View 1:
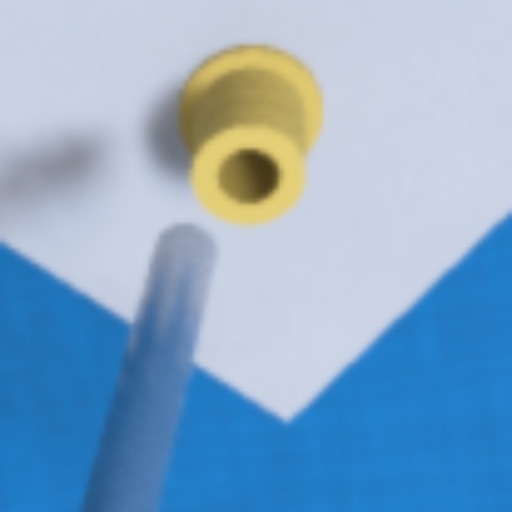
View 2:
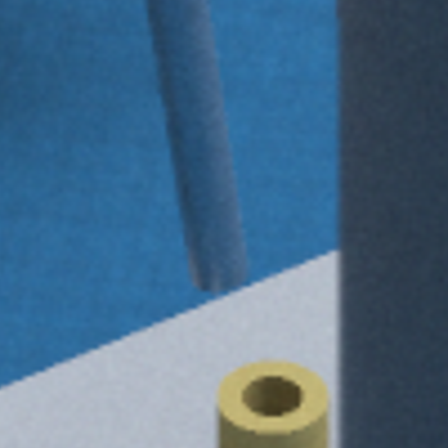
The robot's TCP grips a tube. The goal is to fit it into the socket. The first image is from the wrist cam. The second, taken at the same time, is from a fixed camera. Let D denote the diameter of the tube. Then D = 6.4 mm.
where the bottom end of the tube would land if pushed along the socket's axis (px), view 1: (191, 172)
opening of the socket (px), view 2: (272, 396)
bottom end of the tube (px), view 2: (219, 273)
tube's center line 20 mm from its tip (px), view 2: (195, 123)
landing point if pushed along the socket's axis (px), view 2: (221, 381)
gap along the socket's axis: 15 mm
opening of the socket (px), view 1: (248, 176)
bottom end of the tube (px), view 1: (186, 250)
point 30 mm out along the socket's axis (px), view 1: (245, 343)
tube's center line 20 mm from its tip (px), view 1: (154, 373)
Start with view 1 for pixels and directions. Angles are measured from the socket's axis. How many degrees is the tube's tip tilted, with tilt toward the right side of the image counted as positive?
6°
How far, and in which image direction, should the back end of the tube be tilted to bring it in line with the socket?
6° to the right
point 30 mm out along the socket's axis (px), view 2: (270, 177)
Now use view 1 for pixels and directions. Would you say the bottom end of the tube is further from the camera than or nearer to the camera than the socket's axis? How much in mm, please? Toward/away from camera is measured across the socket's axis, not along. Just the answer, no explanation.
0 mm
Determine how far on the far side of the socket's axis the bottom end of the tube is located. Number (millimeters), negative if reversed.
0
